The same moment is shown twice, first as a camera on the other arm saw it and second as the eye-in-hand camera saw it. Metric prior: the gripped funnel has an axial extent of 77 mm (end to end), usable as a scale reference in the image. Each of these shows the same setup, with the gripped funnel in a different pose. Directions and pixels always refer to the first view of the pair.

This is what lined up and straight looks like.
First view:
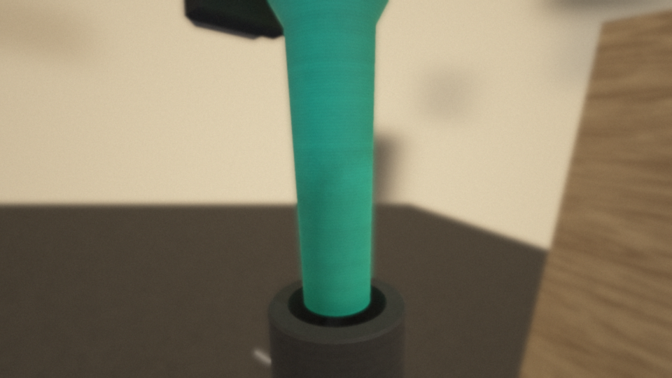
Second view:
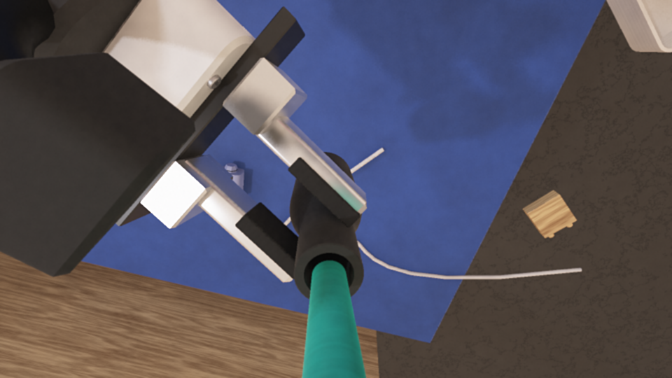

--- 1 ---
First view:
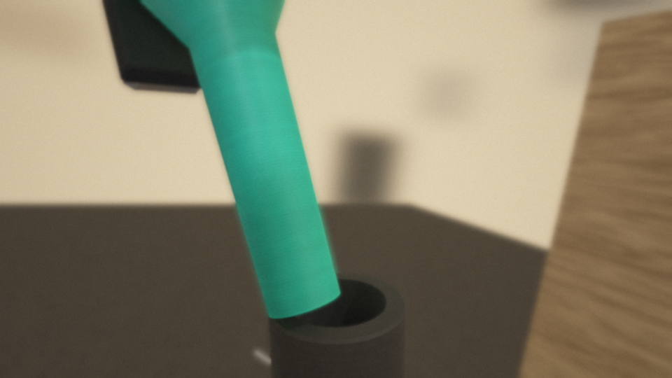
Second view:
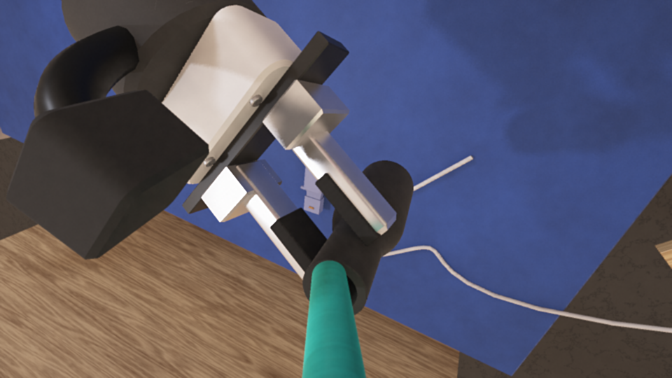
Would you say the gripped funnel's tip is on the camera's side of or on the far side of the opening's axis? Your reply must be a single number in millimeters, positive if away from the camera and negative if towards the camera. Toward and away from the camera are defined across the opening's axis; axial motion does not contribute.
-5.3

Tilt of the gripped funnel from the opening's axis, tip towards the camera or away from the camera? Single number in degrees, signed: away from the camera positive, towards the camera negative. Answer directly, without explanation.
-14.2
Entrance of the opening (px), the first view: [337, 299]

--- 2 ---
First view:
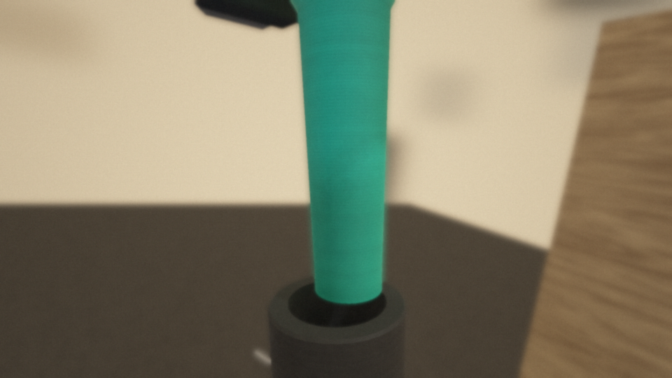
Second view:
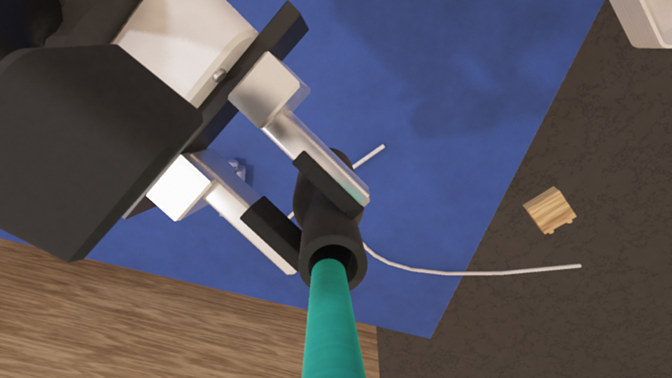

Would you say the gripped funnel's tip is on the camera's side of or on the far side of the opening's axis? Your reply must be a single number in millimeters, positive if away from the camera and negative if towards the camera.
-0.3

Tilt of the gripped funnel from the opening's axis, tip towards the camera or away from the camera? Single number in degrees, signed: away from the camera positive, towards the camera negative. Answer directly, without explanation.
-0.4
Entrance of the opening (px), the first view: [337, 299]
